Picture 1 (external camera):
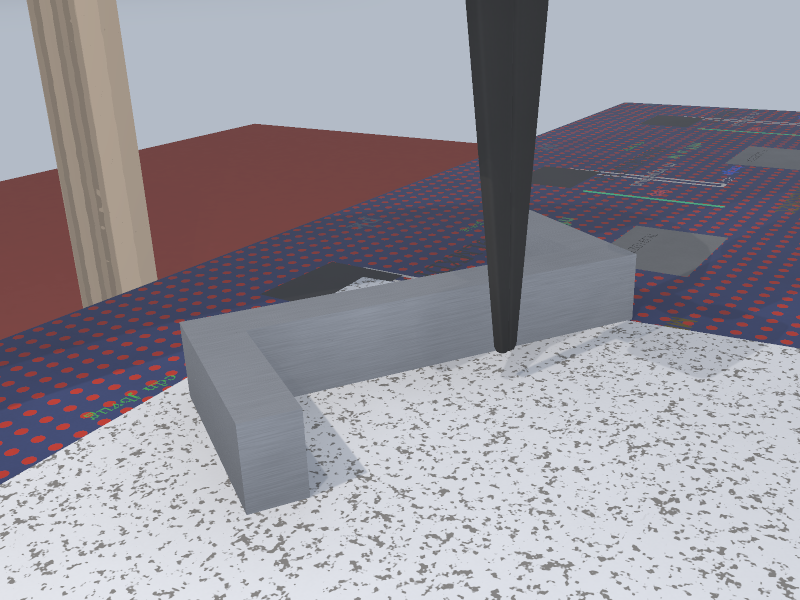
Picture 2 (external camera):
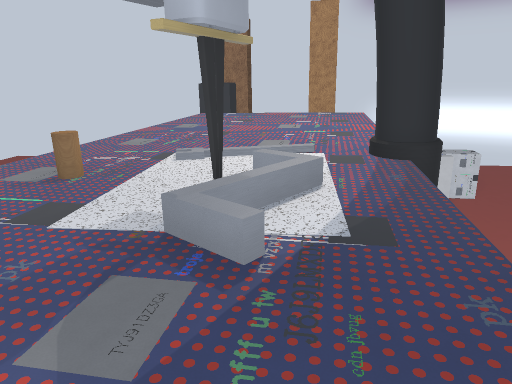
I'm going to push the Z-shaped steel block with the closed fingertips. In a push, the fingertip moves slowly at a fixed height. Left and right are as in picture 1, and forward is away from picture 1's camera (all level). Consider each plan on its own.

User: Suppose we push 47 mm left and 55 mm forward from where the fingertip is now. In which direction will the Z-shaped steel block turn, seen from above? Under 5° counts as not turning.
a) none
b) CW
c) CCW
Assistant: c

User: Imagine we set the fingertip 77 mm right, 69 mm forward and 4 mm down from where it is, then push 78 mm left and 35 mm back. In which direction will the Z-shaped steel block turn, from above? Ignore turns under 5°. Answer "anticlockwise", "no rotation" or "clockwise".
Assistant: no rotation

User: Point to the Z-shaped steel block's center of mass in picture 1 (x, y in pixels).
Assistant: (427, 320)

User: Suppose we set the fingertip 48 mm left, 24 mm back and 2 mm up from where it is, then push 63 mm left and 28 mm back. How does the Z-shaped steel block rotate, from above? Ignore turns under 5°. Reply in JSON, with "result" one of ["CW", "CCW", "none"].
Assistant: {"result": "CW"}

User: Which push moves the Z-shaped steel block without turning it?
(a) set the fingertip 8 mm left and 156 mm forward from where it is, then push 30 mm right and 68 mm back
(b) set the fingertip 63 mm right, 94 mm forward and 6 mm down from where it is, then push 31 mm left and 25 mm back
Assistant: (b)

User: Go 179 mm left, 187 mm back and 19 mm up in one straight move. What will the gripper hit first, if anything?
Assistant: The Z-shaped steel block

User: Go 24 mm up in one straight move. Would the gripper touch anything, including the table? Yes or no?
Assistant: No

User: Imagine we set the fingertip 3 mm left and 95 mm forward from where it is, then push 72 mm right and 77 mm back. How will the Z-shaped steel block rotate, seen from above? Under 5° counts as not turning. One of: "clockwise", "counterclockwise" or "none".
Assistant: clockwise

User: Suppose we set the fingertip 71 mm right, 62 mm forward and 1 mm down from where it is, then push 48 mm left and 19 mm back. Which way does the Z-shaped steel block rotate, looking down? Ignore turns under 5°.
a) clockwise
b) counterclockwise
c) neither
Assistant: c
